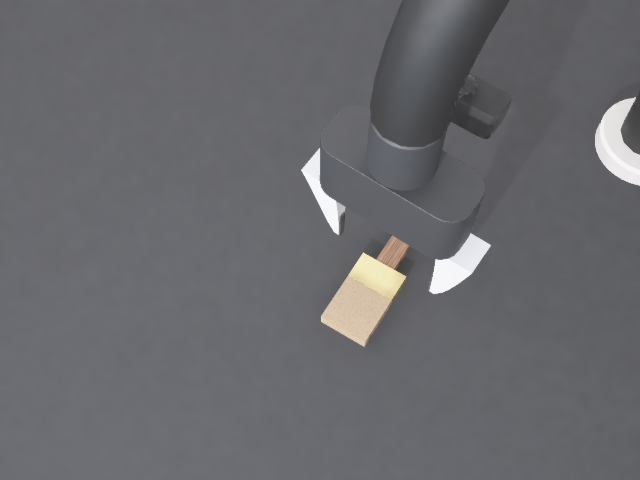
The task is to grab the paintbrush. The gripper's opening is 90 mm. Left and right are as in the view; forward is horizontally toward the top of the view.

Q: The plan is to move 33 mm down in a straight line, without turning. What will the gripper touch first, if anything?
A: The table
